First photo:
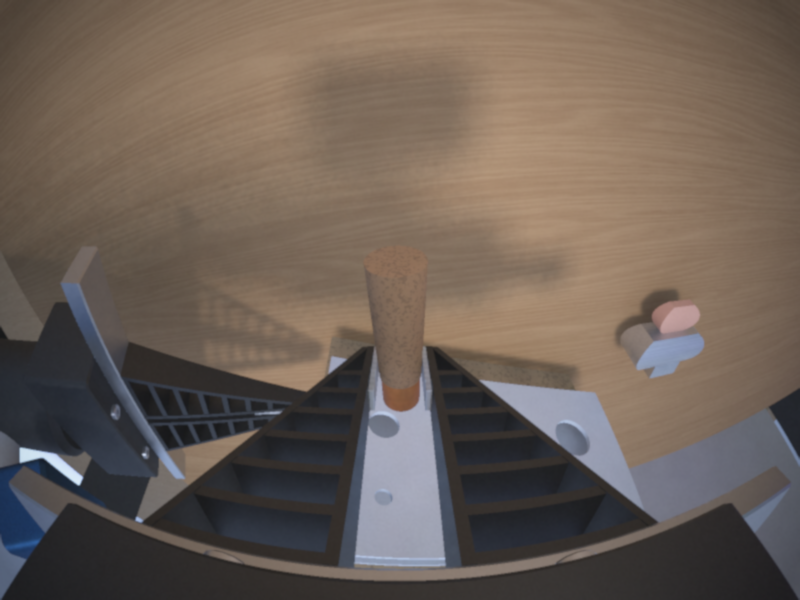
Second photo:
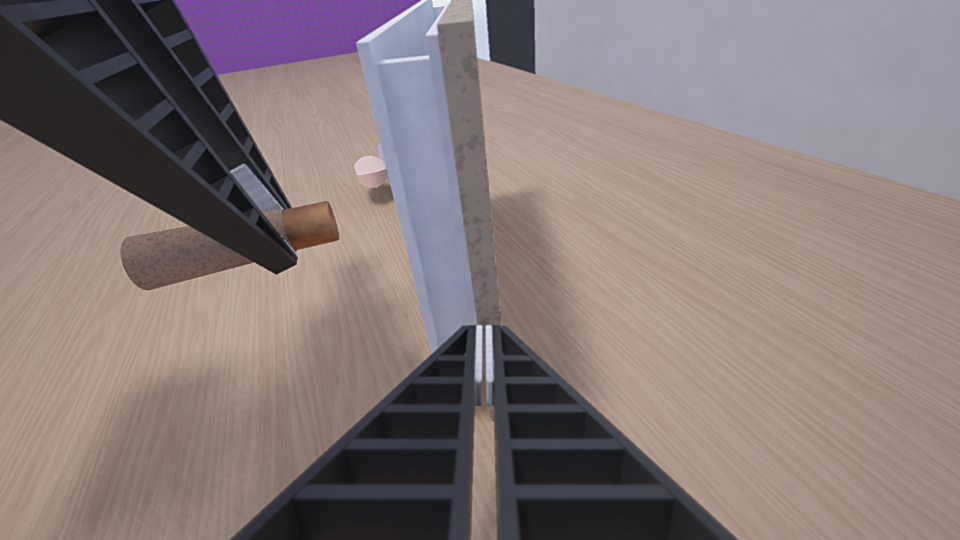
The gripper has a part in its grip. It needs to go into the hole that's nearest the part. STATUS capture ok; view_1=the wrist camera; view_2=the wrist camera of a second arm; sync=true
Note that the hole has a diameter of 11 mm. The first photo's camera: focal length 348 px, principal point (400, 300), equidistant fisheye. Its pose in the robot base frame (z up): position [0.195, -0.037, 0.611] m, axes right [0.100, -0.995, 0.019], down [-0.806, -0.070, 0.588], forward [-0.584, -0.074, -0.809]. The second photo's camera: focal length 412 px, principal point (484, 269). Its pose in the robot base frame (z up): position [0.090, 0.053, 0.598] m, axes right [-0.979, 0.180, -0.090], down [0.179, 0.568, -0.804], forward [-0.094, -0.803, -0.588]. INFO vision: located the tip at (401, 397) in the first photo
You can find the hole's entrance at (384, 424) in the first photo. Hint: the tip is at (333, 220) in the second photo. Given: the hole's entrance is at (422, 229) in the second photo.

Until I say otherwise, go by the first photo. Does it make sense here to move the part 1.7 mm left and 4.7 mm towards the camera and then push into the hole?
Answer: Not yet. That move goes the wrong way. Swing the part's tail end 15° right and 5° away from the camera, pivoting on its tip. Shift the part 1.7 mm left and 4.7 mm away from the camera. Then push it straight in.
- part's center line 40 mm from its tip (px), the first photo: (396, 280)
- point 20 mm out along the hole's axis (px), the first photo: (398, 389)
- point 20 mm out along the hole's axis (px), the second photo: (347, 236)
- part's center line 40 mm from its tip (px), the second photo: (162, 258)
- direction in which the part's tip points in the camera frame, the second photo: [0.95, -0.25, 0.20]
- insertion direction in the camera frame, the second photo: [1.00, -0.09, -0.03]
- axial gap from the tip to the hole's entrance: 22.2 mm
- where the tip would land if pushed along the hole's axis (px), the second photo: (419, 212)
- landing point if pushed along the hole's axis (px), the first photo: (384, 436)

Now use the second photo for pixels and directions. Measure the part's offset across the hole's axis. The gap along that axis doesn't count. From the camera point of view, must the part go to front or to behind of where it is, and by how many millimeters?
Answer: To behind, 2.3 mm
